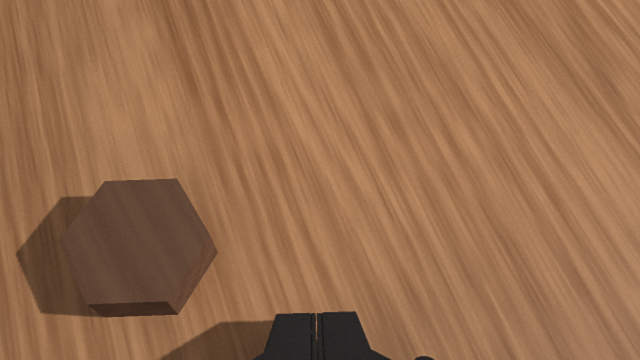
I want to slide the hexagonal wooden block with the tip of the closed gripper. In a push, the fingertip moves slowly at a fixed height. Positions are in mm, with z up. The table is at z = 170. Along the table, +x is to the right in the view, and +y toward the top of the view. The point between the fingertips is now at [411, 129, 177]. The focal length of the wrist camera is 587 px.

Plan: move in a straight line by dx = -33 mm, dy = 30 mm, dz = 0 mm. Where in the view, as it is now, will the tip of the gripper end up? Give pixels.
[196, 226]

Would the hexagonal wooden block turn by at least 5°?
Yes

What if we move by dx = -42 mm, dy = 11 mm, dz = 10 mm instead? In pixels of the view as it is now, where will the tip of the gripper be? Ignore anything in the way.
[141, 282]

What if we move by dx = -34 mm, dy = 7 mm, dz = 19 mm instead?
[162, 291]
